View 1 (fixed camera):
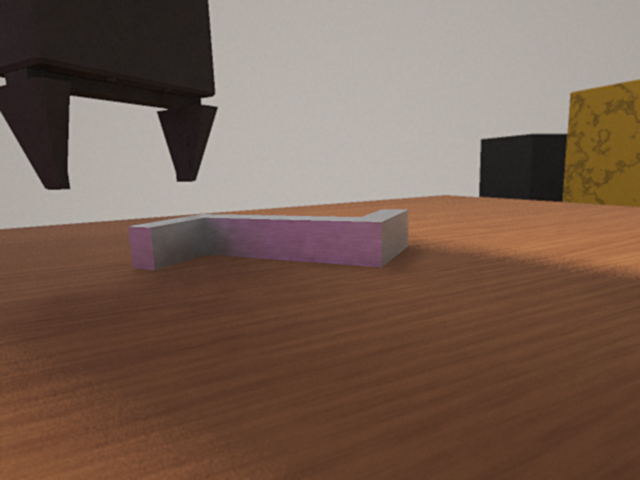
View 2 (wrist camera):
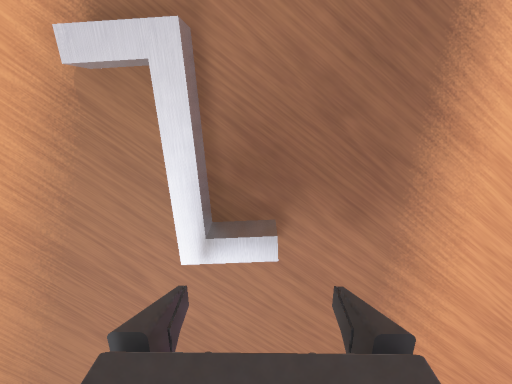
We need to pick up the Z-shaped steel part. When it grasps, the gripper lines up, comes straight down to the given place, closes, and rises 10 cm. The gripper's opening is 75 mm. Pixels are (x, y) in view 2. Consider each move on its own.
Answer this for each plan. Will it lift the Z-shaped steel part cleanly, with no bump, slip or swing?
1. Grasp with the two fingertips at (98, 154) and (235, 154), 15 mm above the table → Yes.
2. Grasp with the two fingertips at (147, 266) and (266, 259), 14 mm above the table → No.
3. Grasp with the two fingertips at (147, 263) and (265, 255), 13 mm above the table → No.
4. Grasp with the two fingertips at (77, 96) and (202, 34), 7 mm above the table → No.
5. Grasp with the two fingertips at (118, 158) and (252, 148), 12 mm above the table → Yes.
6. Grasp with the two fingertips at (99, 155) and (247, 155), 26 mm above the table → No.
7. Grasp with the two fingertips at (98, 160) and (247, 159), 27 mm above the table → No.
